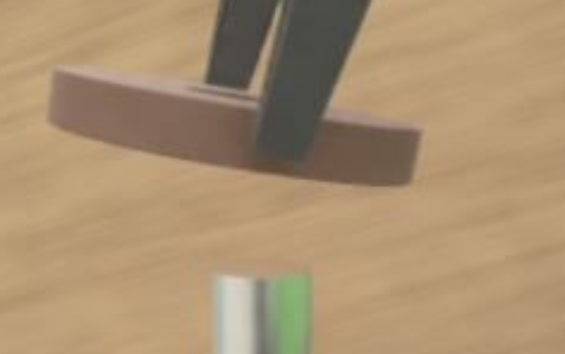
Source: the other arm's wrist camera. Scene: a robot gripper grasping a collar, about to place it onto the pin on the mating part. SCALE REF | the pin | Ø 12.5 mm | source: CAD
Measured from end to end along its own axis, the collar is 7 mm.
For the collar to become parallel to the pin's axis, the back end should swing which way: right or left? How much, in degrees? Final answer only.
left, 11 degrees
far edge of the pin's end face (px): (261, 258)
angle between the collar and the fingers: 6 degrees
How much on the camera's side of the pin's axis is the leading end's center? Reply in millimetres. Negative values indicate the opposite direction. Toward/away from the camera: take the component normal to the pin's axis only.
-1
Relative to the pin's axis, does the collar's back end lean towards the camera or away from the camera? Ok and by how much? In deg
away, 1 degree
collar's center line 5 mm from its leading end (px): (234, 109)
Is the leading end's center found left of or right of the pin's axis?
left
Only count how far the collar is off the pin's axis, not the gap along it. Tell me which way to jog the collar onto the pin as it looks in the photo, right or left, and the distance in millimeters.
Right, 4 millimeters
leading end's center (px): (227, 149)
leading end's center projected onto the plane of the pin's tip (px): (229, 266)
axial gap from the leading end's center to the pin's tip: 15 mm
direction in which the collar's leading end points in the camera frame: [-0.16, 0.96, 0.23]
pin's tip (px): (262, 268)
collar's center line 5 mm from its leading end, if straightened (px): (227, 108)
